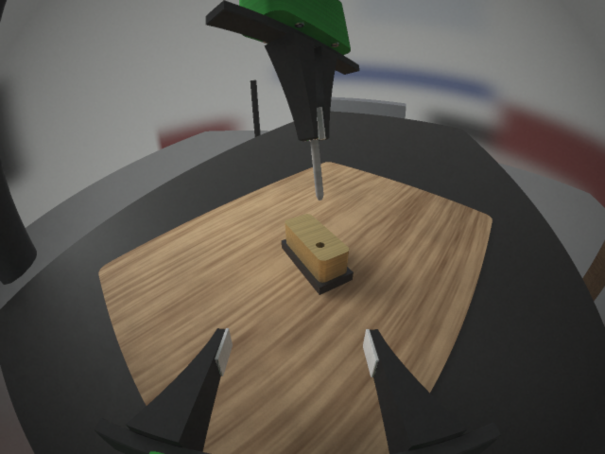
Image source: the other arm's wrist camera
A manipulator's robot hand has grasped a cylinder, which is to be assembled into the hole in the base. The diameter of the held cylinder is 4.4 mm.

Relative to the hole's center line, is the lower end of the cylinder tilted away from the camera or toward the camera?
toward
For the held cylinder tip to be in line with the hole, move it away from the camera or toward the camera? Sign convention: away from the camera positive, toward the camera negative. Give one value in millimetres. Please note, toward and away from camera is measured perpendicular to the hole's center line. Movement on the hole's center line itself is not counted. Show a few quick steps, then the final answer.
Lower end at [320, 200], hole at [320, 245]
Gap along the axis ≈ 31.7 mm
Pushed straight in, it lands at [319, 245]
Its miss has a component of 0.3 px toward the camera
Scale that way ≈ 0.98 px/mm
Offset = 0.3 / 0.98 = 0.3 mm
Final answer: 0.3
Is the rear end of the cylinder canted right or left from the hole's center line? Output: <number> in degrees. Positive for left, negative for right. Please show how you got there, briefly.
Lower end at [320, 200]
30 mm back along its center line: [314, 145]
If it were straight, that would be at [320, 147]
The difference has a component of 5.7 px left
At about 1.91 px/mm, that's 5.7 / 1.91 = 3.0 mm
Its rear end leans asin(3.0 / 30) = 6° that way, so its lower end points right
Final answer: 6
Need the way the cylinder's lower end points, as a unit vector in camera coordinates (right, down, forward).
[0.10, 0.96, 0.24]
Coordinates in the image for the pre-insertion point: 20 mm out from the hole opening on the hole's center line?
[320, 217]
